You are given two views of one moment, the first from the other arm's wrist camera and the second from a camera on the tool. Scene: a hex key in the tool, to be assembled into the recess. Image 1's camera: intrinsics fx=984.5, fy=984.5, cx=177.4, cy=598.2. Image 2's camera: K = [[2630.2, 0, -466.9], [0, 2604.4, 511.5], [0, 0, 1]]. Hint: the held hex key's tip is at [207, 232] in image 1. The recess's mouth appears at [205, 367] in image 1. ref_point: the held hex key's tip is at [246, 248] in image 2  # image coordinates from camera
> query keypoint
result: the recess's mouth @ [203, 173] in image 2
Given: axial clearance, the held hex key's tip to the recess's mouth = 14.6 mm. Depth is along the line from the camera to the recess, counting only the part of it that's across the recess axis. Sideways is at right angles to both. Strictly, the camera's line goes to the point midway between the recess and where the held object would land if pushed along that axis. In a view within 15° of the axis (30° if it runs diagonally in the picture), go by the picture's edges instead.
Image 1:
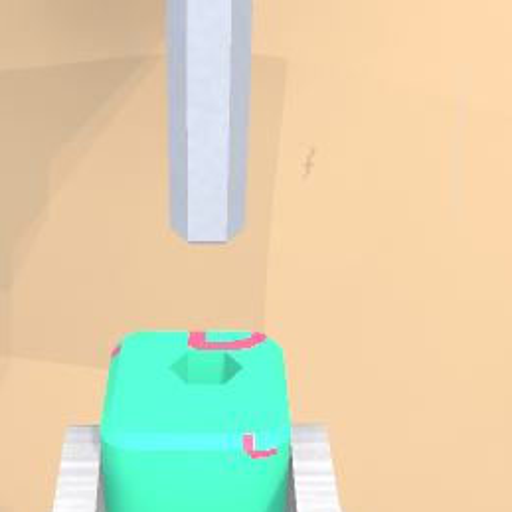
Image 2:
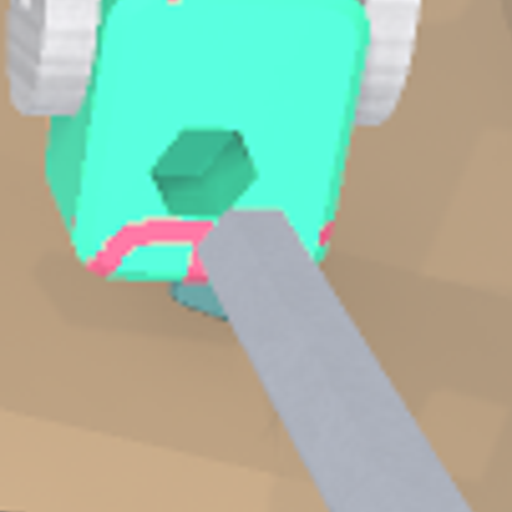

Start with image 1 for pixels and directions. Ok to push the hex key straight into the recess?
Yes. It's lined up and straight, so push it straight in.
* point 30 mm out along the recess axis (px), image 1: [208, 55]
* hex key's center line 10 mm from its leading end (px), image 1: [208, 122]
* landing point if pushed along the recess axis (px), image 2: [203, 173]
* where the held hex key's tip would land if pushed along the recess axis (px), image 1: [206, 367]
